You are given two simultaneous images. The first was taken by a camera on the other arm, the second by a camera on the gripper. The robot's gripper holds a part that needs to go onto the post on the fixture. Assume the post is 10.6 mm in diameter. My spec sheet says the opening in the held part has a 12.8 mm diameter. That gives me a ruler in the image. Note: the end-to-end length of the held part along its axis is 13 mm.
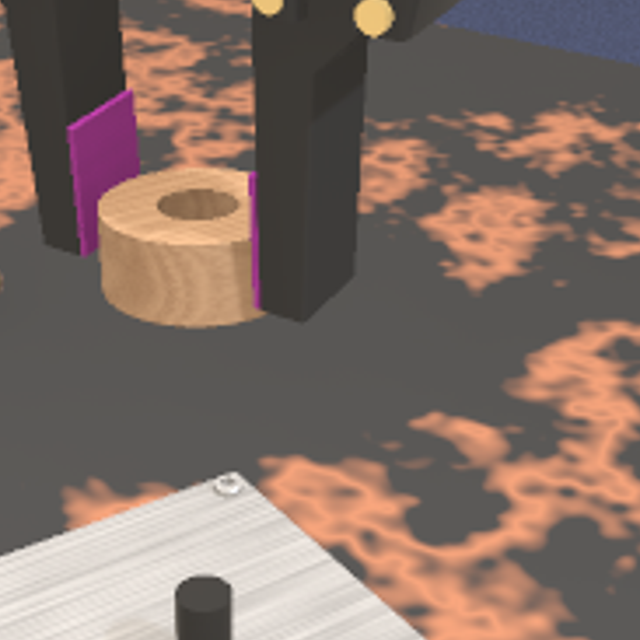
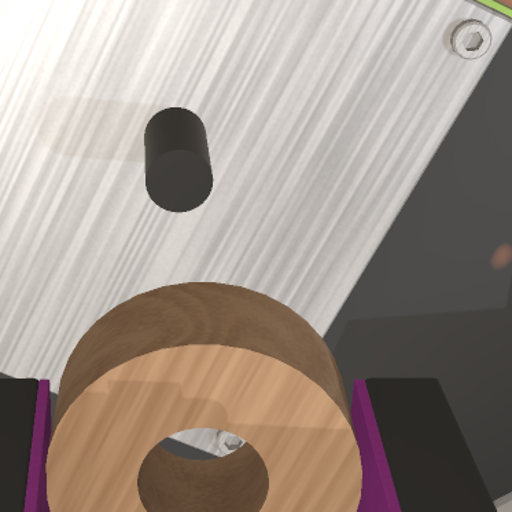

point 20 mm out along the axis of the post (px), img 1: [202, 502]
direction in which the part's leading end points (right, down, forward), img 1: [0.01, 0.86, 0.50]
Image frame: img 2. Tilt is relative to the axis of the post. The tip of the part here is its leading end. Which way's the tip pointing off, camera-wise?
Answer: Away from the camera.
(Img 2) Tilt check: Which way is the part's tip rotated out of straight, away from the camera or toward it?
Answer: The tip is rotated 2° away from the camera.
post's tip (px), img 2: [179, 181]
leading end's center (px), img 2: [200, 409]
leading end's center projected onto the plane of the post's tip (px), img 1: [203, 594]
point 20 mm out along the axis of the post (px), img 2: [184, 237]
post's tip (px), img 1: [203, 593]
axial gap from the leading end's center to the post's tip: 62.7 mm
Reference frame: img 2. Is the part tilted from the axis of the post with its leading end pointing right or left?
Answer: right
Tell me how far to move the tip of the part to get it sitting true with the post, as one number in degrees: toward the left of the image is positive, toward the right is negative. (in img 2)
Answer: 2°
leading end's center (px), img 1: [200, 284]
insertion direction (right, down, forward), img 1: [-0.01, 0.84, 0.54]
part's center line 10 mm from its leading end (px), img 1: [198, 225]
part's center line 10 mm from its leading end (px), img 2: [202, 463]
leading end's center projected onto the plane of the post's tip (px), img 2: [179, 182]
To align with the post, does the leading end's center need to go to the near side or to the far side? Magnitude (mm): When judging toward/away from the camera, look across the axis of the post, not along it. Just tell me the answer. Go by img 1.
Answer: 0.2 mm to the far side
